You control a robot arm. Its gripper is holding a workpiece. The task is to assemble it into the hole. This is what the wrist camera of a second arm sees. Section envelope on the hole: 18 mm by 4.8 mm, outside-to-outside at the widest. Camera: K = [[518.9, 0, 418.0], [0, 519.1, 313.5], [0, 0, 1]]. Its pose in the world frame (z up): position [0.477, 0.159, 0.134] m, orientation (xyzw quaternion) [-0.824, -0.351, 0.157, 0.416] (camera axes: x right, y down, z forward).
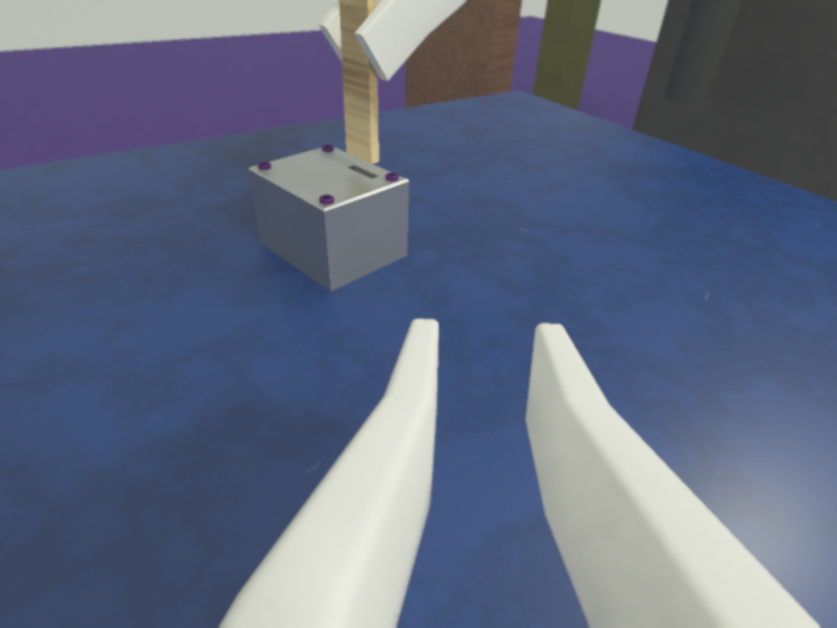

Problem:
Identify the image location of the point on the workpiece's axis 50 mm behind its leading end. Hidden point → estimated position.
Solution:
(358, 35)
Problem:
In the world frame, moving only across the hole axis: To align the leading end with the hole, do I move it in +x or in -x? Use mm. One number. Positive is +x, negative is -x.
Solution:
0.0
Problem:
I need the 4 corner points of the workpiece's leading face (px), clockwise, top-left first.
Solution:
(346, 153), (353, 151), (378, 162), (371, 164)
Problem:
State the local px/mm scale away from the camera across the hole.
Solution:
0.8
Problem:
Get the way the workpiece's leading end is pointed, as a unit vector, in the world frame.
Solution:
[0.00, 0.00, -1.00]
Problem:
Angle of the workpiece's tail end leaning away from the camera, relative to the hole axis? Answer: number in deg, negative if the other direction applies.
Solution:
0
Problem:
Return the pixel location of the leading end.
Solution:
(362, 157)
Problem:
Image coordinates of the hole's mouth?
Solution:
(362, 171)
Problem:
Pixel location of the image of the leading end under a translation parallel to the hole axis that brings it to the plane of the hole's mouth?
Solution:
(362, 171)
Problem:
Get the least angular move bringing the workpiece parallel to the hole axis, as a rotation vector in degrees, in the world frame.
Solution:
[0, 0, 0]
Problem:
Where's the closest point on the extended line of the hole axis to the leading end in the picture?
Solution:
(362, 157)
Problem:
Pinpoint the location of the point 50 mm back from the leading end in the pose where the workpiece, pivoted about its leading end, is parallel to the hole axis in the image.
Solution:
(358, 35)
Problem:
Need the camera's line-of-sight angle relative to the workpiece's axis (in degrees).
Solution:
70°
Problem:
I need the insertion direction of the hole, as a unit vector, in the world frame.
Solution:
[0.00, 0.00, -1.00]
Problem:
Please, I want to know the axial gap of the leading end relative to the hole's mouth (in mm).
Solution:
6.6 mm
